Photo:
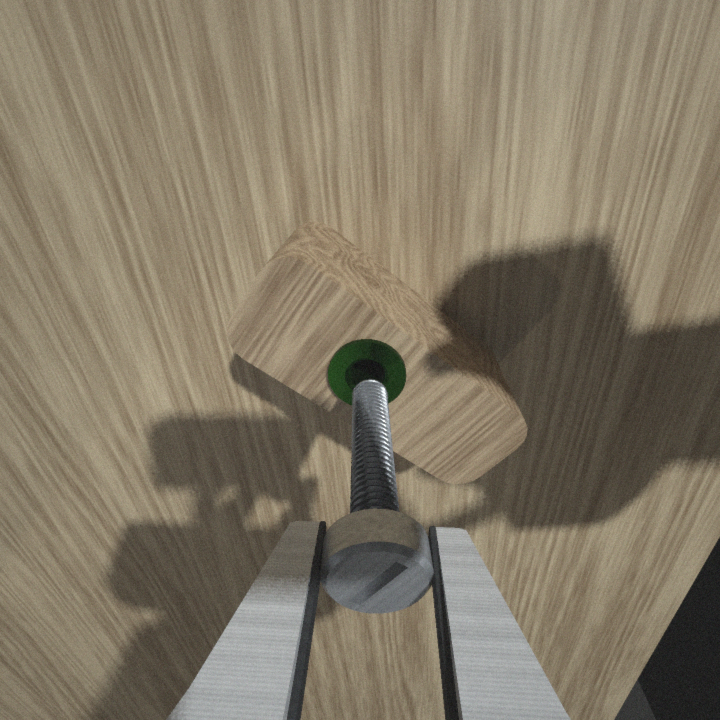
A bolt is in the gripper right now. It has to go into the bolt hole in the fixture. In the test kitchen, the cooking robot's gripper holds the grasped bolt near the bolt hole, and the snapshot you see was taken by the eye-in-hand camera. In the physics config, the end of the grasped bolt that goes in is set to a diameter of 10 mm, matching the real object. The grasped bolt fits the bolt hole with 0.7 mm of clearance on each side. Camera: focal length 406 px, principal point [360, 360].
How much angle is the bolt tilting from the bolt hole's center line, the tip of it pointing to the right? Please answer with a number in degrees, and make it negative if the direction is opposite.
-3

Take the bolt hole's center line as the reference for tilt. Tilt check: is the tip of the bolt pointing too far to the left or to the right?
left
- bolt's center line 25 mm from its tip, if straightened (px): [366, 454]
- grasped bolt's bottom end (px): [369, 393]
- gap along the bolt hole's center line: 0.0108 m
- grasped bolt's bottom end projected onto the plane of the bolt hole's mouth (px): [371, 373]
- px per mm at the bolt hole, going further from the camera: 2.7
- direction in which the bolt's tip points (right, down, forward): [0.00, -0.49, 0.87]

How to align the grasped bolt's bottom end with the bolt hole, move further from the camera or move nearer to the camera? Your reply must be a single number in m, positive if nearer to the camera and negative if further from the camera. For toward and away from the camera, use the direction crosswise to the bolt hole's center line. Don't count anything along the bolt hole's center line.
-0.0014

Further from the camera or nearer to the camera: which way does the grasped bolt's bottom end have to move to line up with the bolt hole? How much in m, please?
0.0014 m further
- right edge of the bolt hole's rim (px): [385, 378]
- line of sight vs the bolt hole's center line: 33 deg
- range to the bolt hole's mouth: 12.6 cm

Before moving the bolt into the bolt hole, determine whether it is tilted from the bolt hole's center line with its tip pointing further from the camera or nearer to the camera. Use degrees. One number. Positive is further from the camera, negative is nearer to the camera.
1
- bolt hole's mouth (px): [366, 376]
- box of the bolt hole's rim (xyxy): [348, 361, 385, 392]
